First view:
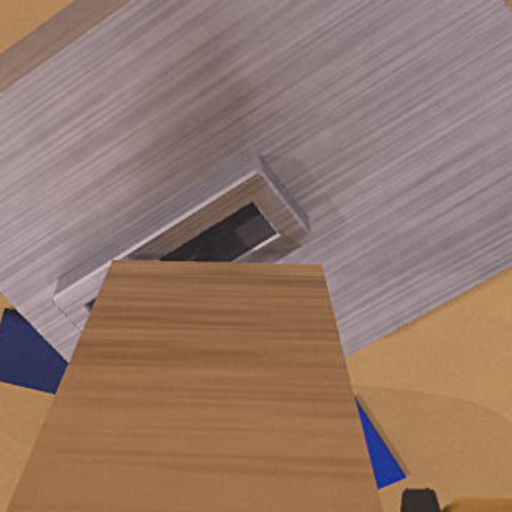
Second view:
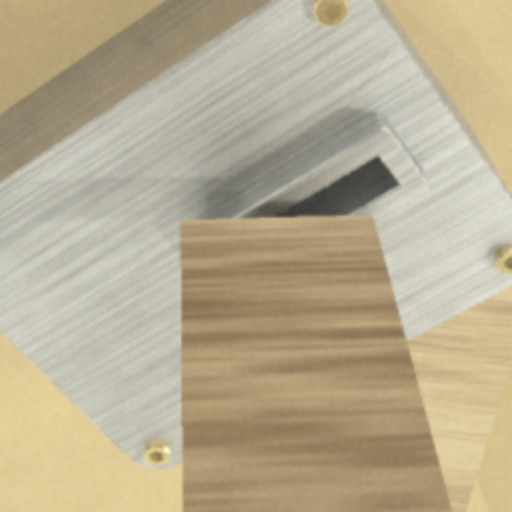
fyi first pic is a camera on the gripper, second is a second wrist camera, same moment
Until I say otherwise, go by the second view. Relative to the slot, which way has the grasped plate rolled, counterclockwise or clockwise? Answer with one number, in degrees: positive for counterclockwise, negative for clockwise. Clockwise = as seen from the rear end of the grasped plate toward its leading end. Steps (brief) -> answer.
Across its leading end, its midline runs from [180, 232] to [370, 227]
Matched to the slot, that would run from [199, 269] to [358, 188]
So it's rolled about 36° clockwise
=> -36
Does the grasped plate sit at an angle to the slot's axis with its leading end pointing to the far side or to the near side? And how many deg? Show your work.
Leading end at [276, 230]
30 mm back along its center line: [303, 434]
If it were straight, that would be at [295, 395]
The difference has a component of 44.1 px to the far side
At about 6.73 px/mm, that's 44.1 / 6.73 = 6.6 mm
Its rear end leans asin(6.6 / 30) = 13° that way, so its leading end points to the near side
=> Near side, 13 deg
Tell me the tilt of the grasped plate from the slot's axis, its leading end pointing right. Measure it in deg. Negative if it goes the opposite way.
0
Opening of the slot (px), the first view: [180, 270]
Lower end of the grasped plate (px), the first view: [216, 281]
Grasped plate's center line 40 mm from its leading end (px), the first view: [199, 486]
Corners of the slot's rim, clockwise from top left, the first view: [86, 305], [252, 202], [277, 234], [112, 334]
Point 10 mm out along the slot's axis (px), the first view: [176, 319]
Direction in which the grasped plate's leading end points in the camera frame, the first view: [0.04, -0.14, 0.99]
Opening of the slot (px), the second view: [308, 219]
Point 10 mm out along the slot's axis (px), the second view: [316, 263]
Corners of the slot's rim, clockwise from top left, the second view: [219, 251], [377, 157], [399, 186], [242, 278]
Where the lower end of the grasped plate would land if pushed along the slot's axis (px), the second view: [274, 219]
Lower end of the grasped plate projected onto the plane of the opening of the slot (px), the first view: [216, 270]
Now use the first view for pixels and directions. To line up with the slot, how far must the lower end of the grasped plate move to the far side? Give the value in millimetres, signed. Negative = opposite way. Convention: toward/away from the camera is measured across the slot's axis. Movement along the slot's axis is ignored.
0.2
